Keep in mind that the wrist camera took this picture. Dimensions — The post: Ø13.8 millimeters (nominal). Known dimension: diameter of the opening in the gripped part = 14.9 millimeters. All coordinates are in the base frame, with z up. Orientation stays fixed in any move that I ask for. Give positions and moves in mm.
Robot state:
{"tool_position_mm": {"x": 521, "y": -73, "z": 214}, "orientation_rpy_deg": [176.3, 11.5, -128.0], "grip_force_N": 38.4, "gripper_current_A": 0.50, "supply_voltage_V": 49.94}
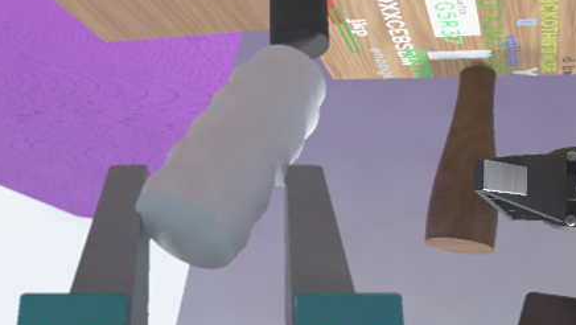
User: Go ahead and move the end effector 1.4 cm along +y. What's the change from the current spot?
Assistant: {"x": 0, "y": 14, "z": 0}

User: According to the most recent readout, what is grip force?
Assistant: 38.4 N
